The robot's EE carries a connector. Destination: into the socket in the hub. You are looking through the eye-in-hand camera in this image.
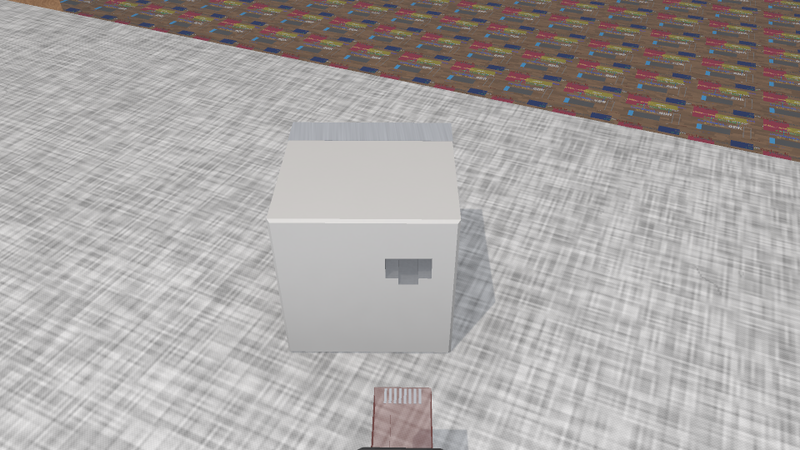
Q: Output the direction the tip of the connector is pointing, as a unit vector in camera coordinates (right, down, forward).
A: [0.02, -0.65, 0.76]
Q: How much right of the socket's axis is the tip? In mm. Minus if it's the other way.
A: -1.3
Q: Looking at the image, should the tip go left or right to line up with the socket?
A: Right
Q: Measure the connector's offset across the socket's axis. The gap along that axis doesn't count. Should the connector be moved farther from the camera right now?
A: No
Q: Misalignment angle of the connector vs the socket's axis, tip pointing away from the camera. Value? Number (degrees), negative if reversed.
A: -2
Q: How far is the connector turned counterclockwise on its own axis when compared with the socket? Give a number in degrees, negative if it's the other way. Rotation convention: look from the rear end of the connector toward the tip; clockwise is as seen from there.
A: 0
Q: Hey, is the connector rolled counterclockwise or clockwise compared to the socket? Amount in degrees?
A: 0°
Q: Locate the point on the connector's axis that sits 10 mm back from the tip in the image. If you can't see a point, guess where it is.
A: (402, 440)
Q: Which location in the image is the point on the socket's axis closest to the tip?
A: (408, 392)
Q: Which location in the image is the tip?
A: (402, 395)
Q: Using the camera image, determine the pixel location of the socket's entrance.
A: (408, 268)
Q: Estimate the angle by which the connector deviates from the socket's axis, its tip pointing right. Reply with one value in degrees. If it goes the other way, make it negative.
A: +1
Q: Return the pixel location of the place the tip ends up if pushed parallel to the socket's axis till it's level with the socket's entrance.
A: (403, 271)
